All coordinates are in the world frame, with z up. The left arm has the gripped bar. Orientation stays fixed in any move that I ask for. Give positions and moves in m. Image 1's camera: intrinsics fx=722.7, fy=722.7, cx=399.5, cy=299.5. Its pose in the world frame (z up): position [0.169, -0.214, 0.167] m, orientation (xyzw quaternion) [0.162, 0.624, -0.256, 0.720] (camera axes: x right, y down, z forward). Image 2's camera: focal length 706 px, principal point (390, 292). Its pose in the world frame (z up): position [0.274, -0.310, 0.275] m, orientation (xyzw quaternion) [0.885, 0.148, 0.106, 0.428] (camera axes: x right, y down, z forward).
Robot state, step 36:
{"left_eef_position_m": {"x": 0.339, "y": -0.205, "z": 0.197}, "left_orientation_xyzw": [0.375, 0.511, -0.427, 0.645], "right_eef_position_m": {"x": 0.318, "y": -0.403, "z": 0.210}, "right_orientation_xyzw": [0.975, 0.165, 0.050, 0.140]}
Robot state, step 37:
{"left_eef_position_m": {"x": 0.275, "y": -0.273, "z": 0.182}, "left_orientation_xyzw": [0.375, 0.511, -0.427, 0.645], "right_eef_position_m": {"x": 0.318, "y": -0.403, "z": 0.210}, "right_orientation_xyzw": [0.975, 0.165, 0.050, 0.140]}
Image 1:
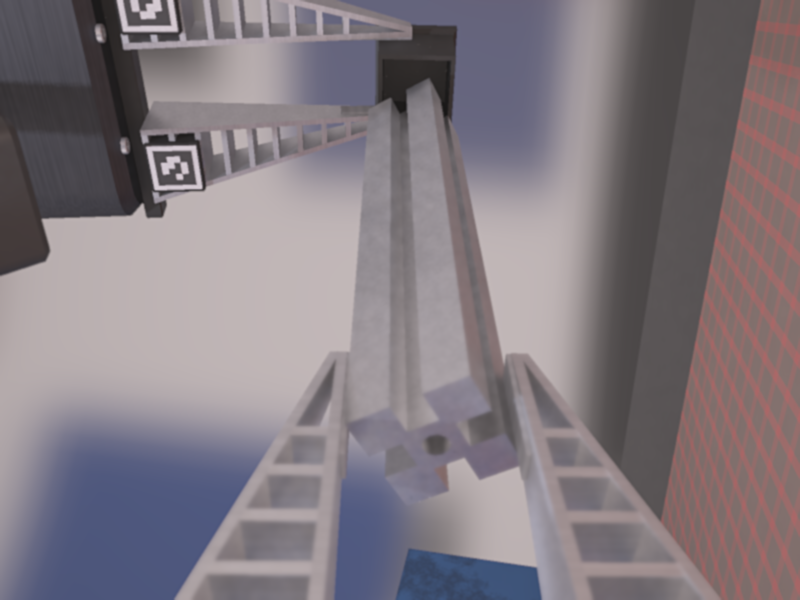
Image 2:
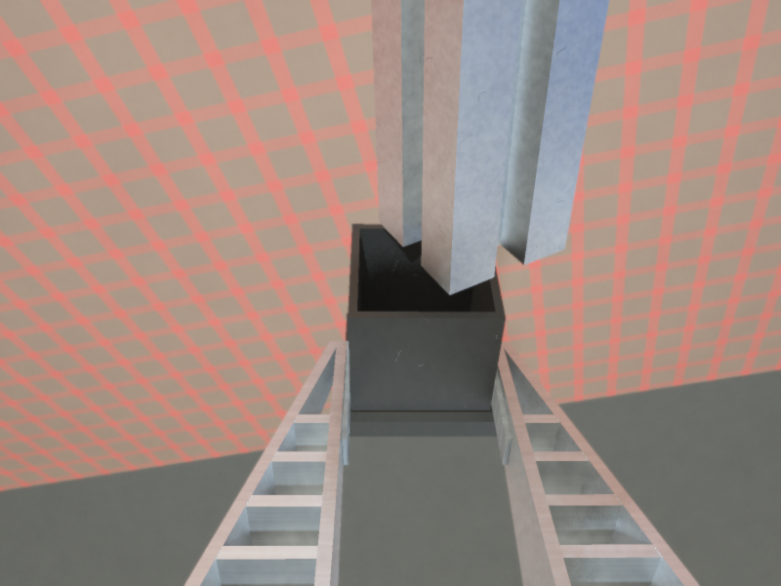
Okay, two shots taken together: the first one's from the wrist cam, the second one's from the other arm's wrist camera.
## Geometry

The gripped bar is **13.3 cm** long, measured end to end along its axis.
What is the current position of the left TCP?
{"x": 0.275, "y": -0.273, "z": 0.182}
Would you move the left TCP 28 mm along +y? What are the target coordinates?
{"x": 0.275, "y": -0.245, "z": 0.182}
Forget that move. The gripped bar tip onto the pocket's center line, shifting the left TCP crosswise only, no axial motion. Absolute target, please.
{"x": 0.269, "y": -0.275, "z": 0.181}
